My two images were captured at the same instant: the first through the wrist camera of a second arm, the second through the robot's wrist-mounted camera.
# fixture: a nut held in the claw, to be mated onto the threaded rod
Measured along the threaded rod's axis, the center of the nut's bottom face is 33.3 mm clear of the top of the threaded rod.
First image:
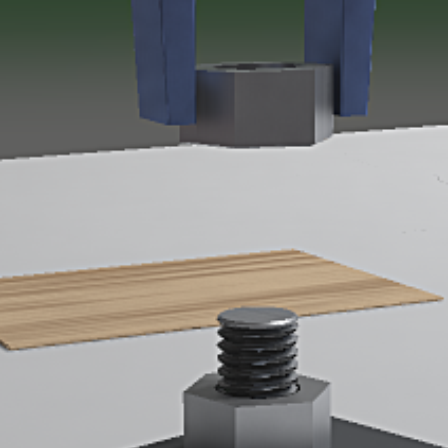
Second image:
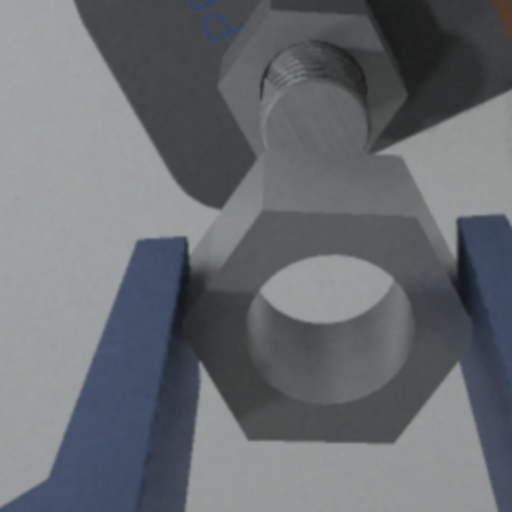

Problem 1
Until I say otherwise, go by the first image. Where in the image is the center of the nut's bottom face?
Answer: (257, 140)
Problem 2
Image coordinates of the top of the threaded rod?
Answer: (257, 314)
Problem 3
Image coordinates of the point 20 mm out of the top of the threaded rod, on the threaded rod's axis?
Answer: (257, 210)
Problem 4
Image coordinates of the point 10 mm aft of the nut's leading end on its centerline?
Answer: (257, 86)
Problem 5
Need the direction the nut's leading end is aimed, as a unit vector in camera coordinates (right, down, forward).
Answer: [0.02, 0.97, 0.24]
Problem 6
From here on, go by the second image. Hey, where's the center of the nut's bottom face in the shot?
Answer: (325, 257)
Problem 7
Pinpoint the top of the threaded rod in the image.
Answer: (316, 130)
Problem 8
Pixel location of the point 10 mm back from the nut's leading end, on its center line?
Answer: (328, 309)
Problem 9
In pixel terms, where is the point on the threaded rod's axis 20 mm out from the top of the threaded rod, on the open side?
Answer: (320, 197)
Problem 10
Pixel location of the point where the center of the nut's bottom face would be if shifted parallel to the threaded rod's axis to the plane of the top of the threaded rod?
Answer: (316, 131)
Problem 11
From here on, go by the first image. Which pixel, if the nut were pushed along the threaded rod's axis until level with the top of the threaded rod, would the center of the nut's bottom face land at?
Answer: (257, 314)
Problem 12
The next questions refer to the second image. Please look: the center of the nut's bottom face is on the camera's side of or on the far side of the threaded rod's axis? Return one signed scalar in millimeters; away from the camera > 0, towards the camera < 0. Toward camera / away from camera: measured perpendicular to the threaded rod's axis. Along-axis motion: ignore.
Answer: 0
